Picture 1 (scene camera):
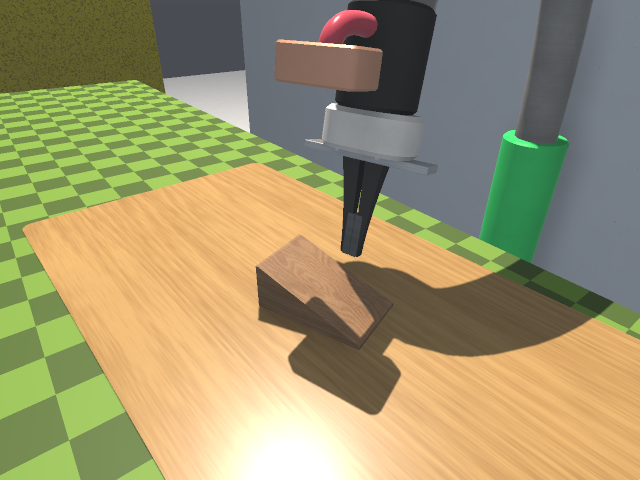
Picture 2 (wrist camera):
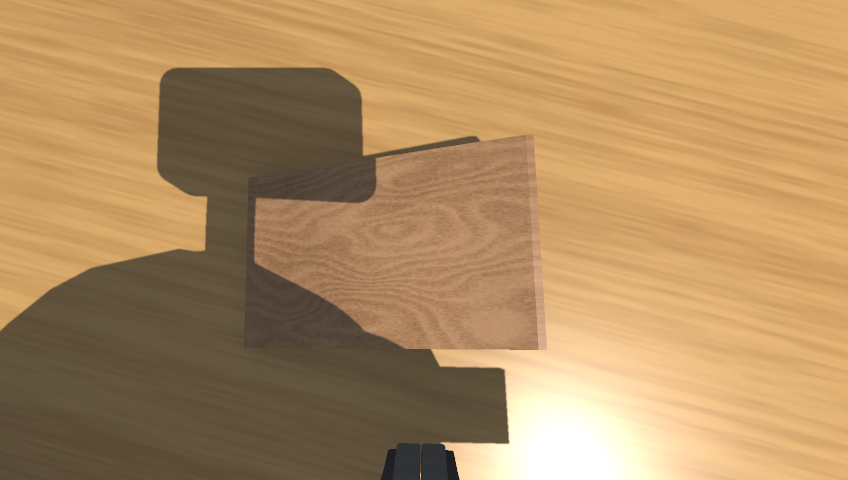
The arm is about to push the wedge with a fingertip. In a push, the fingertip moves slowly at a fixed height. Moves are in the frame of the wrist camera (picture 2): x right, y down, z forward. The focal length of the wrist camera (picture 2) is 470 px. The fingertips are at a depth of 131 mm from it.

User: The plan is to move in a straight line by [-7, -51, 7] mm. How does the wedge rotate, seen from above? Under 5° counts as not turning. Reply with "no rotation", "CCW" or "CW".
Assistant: CW

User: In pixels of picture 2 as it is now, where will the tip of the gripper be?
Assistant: [396, 273]

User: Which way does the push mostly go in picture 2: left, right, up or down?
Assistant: up

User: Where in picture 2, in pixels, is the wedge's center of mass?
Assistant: [418, 252]

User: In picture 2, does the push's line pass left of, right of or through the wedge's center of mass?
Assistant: Left of it
